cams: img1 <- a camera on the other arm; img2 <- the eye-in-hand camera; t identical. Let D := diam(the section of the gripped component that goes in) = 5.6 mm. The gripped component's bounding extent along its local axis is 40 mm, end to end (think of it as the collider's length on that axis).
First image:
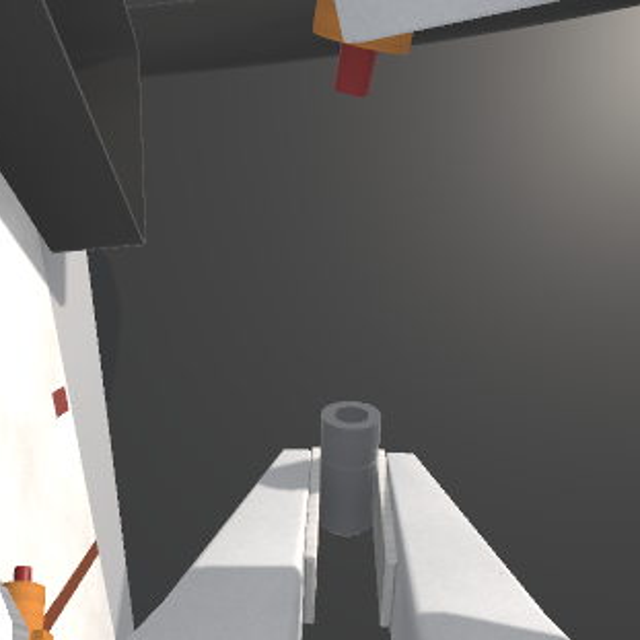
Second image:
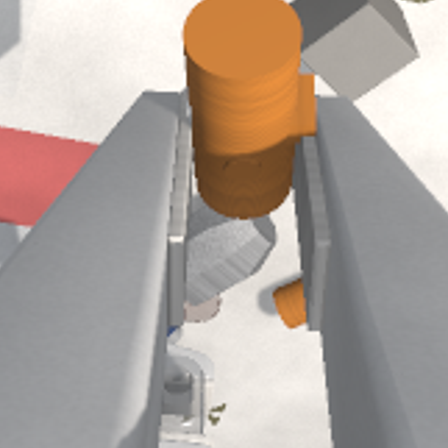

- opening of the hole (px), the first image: (351, 414)
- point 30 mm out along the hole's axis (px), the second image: (174, 287)
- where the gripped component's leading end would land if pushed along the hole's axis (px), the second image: (234, 370)

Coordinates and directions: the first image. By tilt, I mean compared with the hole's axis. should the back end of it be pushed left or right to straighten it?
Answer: left

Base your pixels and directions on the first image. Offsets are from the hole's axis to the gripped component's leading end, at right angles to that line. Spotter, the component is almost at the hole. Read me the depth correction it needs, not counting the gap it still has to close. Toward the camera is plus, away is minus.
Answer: +11.0 mm

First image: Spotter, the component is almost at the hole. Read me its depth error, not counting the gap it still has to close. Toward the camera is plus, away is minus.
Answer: -11.0 mm
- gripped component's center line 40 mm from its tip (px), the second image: (241, 33)
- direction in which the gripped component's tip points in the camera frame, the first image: [-0.19, 0.78, 0.60]
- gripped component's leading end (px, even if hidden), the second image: (244, 200)
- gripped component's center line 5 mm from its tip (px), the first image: (357, 55)
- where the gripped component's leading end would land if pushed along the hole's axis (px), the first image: (338, 387)
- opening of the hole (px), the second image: (176, 379)

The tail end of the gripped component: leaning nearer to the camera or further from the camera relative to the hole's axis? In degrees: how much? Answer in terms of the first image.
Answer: nearer, 2 degrees
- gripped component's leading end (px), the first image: (350, 92)
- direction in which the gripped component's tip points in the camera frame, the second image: [0.06, 0.55, 0.83]
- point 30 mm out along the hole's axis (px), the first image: (360, 246)

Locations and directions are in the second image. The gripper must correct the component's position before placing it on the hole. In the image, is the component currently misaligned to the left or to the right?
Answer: To the right

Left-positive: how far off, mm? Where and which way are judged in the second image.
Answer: -11.1 mm
